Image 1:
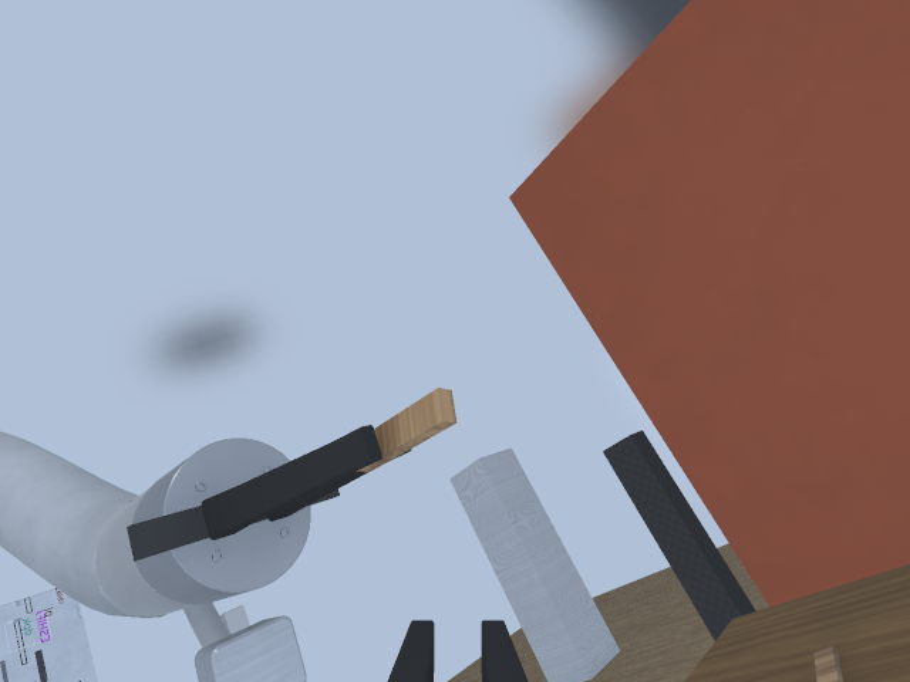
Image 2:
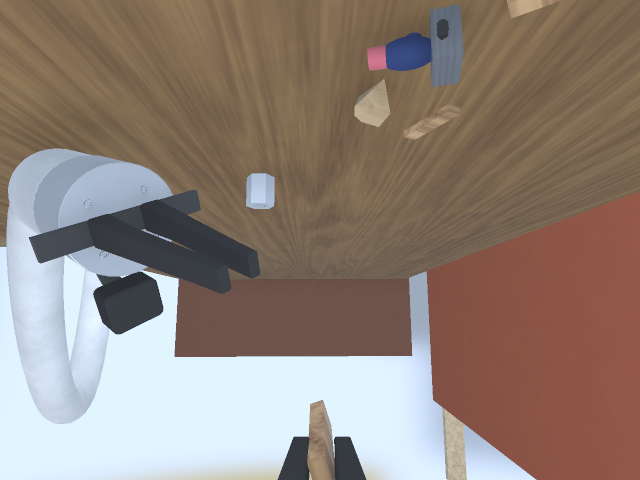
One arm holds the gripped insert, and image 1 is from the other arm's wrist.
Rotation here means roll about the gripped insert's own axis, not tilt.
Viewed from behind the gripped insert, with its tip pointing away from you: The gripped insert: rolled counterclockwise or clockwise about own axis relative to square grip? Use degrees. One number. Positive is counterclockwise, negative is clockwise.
18
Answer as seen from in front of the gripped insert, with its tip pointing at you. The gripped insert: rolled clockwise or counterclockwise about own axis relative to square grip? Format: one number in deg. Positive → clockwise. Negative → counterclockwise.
18
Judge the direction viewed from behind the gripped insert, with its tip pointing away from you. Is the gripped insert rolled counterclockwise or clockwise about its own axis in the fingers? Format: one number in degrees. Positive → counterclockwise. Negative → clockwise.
18
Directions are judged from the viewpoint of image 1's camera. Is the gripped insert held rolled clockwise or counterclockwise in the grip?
Clockwise
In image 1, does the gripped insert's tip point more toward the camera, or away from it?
Toward
